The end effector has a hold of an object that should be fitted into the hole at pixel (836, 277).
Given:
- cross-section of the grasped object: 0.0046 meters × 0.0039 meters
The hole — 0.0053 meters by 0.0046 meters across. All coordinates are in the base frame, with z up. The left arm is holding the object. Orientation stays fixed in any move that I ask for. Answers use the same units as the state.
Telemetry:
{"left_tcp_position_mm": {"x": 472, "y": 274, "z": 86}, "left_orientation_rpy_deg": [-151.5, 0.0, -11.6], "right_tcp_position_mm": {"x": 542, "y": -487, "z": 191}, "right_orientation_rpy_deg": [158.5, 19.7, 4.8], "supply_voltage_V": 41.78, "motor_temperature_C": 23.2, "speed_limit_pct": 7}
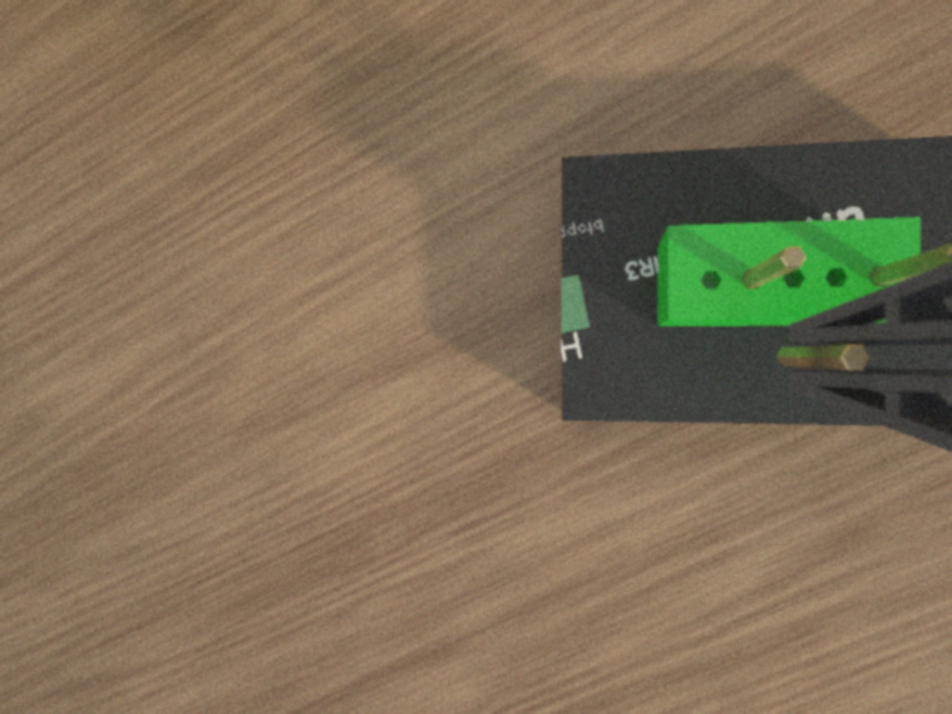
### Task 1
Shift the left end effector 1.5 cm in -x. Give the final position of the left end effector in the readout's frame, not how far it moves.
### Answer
{"x": 457, "y": 274, "z": 86}
